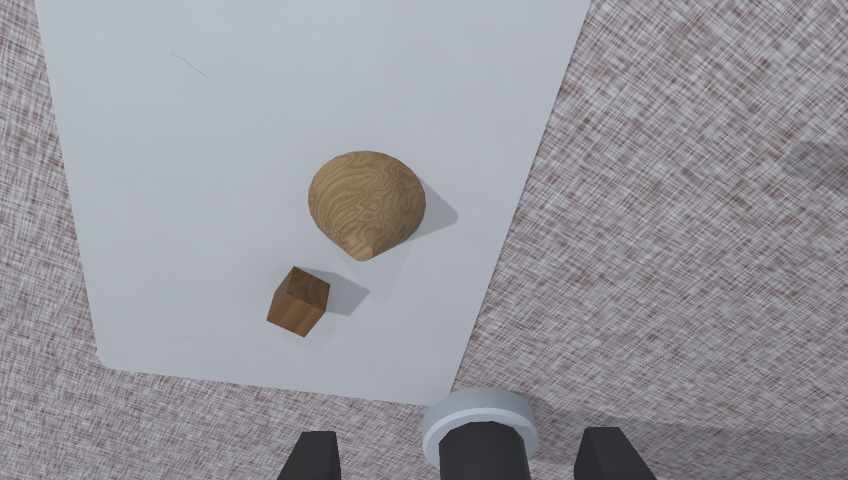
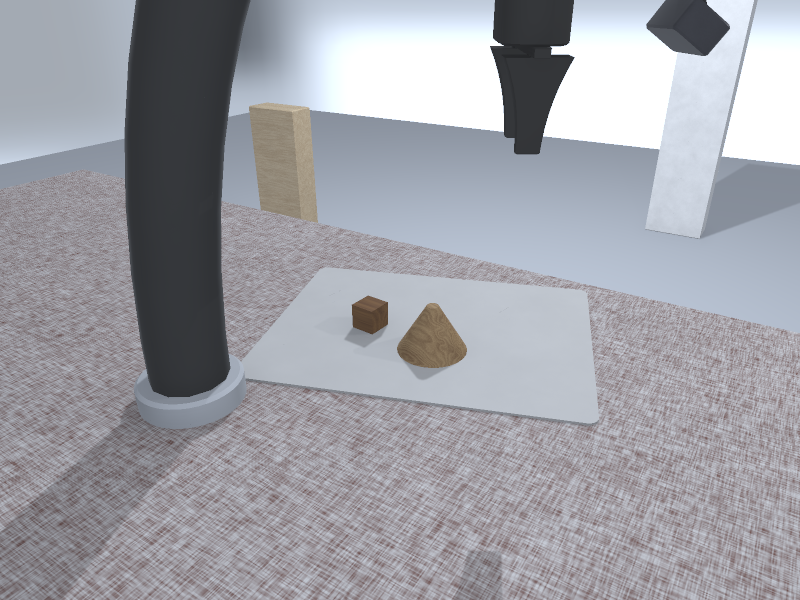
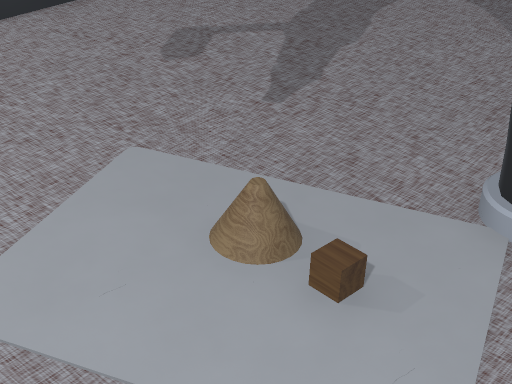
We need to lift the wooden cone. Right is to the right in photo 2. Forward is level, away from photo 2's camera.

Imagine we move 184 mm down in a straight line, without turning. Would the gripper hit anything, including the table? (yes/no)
no
